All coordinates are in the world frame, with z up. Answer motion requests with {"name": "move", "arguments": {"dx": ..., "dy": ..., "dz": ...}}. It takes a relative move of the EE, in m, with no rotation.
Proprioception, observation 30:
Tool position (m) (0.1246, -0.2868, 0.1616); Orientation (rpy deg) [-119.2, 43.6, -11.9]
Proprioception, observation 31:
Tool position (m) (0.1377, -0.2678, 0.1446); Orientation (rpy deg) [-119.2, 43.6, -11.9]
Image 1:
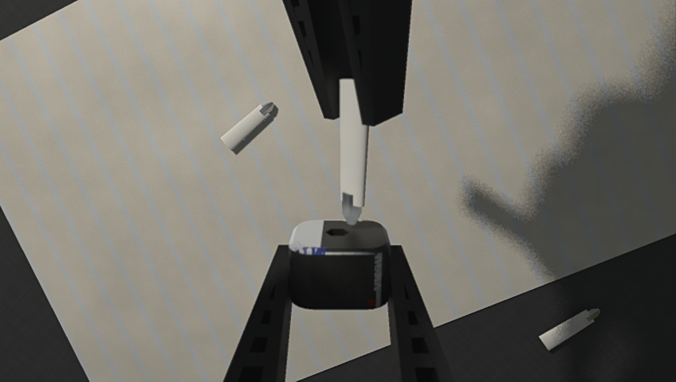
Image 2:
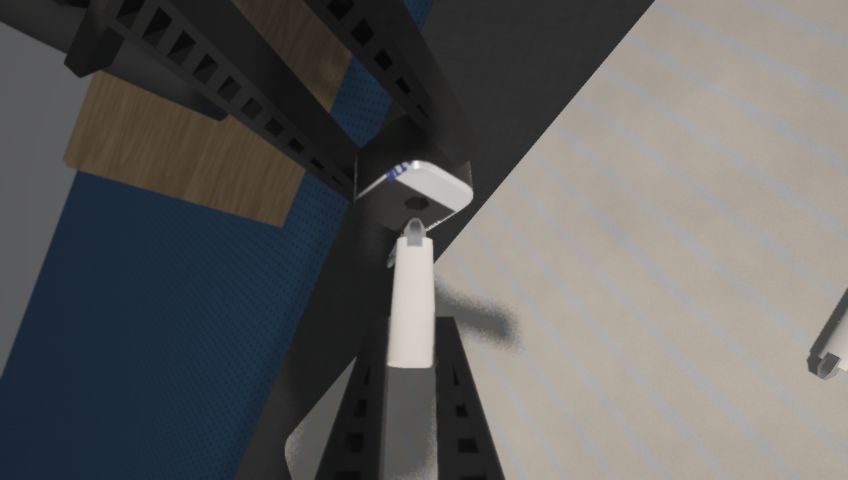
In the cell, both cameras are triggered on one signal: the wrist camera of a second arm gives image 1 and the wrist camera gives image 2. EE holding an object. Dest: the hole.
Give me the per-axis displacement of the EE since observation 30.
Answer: (0.0131, 0.0190, -0.0170)
